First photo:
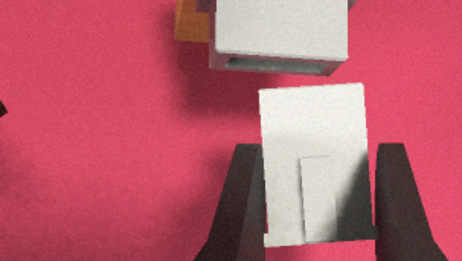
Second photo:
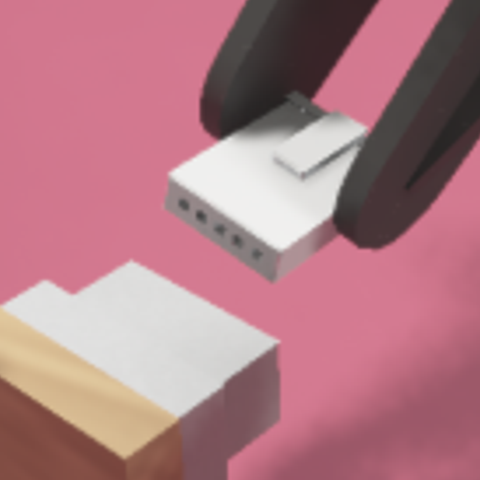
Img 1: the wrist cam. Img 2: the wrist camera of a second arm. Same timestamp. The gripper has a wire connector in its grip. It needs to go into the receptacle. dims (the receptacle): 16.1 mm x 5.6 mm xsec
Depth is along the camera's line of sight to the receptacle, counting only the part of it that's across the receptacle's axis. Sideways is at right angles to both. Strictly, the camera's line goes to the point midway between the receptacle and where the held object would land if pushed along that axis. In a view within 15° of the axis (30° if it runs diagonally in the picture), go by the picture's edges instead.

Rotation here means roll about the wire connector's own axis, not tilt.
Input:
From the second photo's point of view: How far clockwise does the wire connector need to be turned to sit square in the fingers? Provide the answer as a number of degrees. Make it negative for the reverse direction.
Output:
1
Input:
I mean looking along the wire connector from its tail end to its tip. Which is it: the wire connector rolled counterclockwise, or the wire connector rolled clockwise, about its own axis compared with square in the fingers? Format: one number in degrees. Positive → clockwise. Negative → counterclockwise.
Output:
1
